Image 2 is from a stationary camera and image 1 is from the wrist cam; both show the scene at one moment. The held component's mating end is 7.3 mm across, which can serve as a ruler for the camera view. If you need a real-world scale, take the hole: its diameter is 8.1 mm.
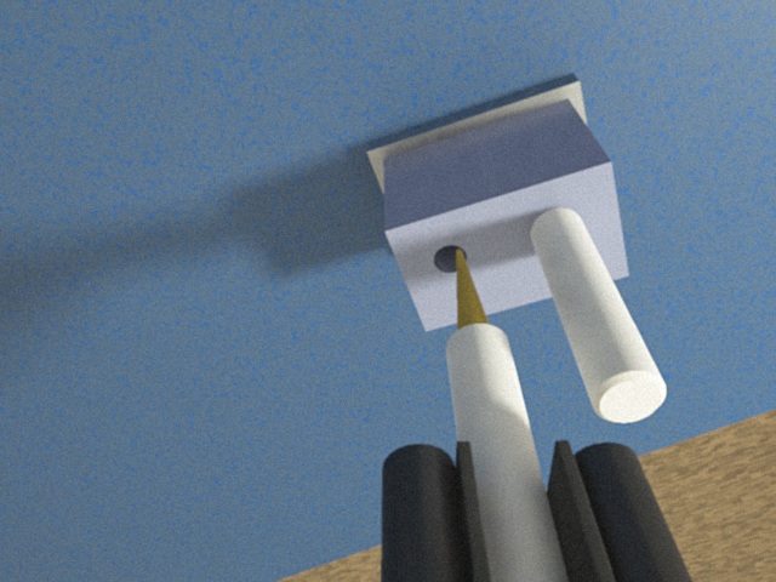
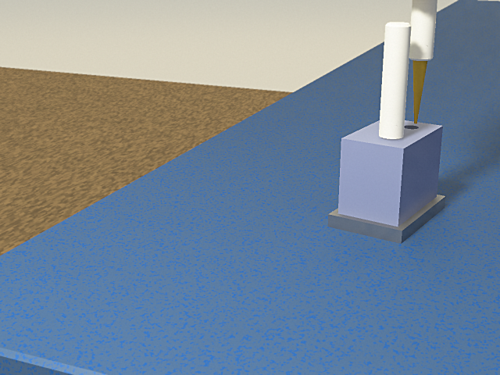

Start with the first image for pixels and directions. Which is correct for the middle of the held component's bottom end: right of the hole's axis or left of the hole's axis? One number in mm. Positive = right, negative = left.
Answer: 2
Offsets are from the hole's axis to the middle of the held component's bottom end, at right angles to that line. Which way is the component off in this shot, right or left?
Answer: It's off to the right.
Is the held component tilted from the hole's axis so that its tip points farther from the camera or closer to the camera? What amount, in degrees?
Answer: 0.0°
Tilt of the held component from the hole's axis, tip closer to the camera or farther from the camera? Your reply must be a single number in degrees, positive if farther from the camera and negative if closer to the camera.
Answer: 0.0
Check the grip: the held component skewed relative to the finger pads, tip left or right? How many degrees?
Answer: Left, 0.7°
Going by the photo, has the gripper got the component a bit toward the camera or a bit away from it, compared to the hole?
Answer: A bit toward the camera, 4 mm.
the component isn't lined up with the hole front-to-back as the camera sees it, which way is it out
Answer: forward, toward the camera
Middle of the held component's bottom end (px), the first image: (459, 251)
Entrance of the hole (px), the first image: (450, 259)
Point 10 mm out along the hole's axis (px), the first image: (454, 283)
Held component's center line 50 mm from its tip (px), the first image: (489, 410)
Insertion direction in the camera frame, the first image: [-0.01, -0.59, 0.80]
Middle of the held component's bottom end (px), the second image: (415, 123)
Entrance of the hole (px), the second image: (410, 127)
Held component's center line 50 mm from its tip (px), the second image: (423, 24)
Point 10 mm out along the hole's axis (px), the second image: (412, 108)
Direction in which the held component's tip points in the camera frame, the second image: [0.00, 0.95, 0.32]
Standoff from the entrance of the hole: 3 mm
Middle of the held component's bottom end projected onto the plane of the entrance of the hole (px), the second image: (415, 129)
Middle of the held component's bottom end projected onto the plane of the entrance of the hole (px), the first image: (457, 244)
